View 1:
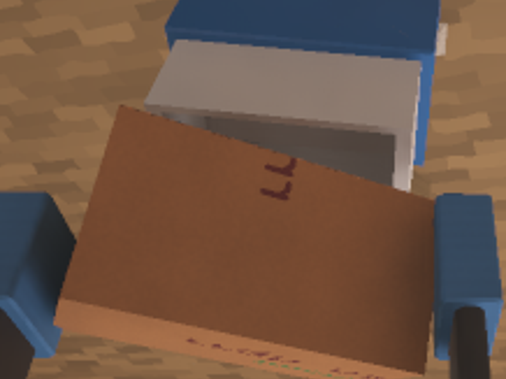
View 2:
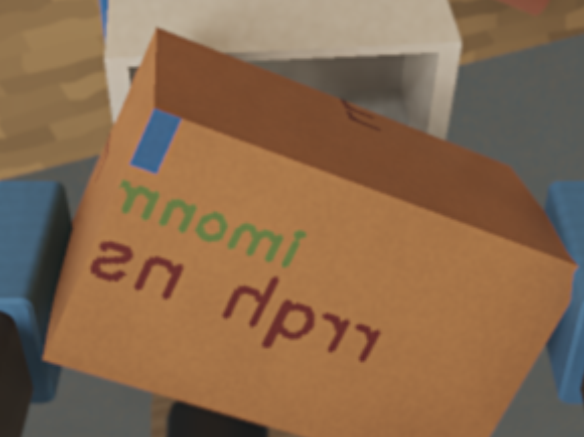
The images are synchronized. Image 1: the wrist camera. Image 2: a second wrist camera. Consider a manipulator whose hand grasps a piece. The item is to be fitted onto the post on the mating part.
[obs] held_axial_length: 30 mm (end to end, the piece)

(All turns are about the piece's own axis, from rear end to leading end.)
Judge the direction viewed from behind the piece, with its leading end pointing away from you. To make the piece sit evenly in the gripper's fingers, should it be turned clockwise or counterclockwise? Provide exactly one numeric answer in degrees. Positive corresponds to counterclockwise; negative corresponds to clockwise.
25
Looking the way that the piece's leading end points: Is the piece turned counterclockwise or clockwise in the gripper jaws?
Clockwise
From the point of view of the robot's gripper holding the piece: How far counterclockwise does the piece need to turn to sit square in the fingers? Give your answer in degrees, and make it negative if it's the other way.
25
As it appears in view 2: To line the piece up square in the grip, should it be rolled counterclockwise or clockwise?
Counterclockwise
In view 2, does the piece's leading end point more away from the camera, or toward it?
Away
